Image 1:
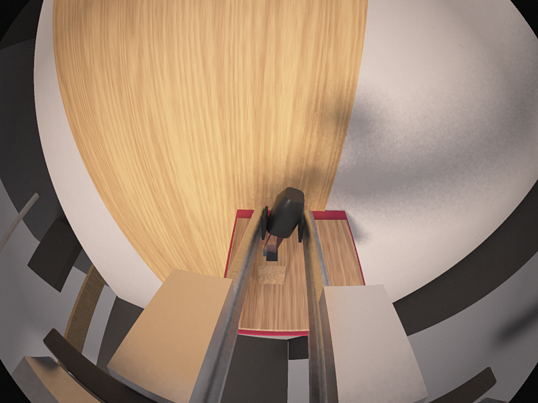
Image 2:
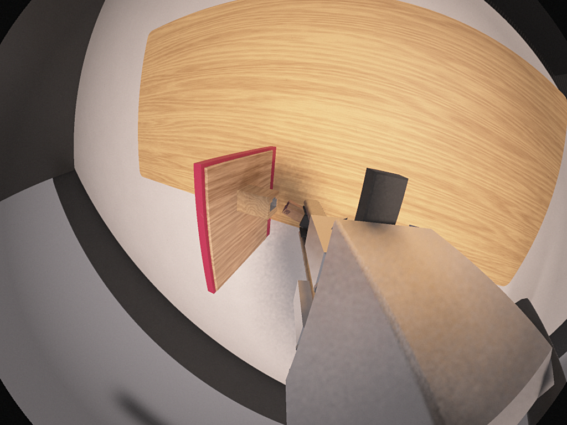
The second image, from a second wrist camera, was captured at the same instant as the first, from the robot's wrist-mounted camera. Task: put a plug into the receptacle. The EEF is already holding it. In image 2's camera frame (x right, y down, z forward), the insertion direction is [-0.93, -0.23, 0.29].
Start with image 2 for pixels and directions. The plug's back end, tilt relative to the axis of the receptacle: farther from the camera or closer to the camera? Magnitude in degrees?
Farther, 7°
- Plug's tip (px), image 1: (270, 243)
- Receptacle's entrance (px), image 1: (272, 252)
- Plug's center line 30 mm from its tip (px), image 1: (289, 206)
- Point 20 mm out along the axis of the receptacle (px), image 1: (272, 232)
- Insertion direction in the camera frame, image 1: [0.00, 0.74, 0.67]
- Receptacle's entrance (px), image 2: (273, 204)
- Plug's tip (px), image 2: (286, 206)
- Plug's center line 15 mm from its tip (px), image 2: (304, 216)
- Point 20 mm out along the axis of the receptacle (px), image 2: (298, 211)
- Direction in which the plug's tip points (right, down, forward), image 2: [-0.86, -0.48, 0.16]
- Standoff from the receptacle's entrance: 10.1 mm
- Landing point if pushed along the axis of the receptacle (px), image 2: (273, 203)
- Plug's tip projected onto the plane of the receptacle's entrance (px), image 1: (270, 252)
